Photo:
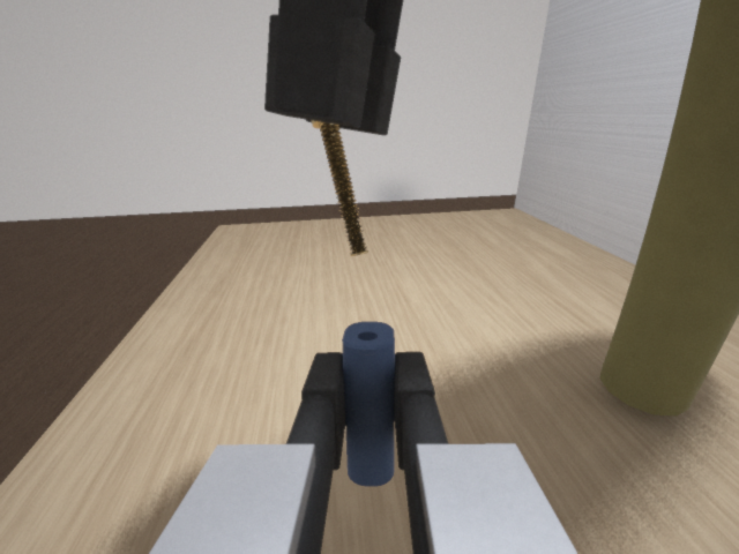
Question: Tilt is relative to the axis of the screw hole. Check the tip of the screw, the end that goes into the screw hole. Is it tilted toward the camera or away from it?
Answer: Toward the camera
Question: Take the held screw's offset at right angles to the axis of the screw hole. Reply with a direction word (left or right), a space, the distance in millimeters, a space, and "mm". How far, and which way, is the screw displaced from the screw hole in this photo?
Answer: left 1.9 mm
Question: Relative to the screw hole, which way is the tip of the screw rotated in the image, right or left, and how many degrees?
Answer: Right, 12 degrees
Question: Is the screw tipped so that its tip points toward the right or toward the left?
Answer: Its tip points toward the right.
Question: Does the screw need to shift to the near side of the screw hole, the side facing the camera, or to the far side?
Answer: near
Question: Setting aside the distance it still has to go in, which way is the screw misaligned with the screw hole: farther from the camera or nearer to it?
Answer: Farther
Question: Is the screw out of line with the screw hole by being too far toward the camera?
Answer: No
